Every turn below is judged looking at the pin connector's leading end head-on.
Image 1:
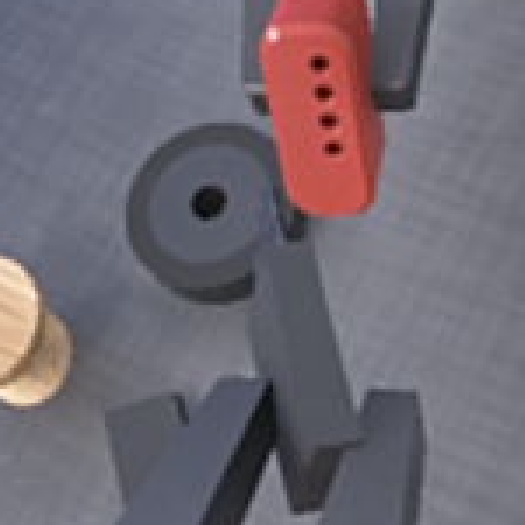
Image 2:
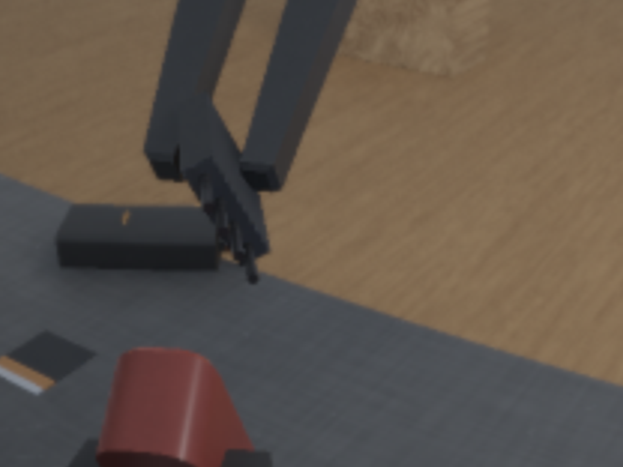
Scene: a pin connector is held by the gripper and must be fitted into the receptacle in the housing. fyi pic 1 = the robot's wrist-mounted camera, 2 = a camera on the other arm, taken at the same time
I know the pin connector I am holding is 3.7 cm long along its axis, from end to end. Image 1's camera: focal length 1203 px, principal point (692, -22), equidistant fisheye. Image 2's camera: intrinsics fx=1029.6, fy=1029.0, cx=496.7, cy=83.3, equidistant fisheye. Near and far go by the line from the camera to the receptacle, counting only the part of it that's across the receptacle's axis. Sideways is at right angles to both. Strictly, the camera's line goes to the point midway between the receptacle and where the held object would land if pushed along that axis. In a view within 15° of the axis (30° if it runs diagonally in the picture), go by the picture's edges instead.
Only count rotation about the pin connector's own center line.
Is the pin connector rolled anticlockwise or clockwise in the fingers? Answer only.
Anticlockwise
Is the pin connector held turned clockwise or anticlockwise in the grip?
Anticlockwise
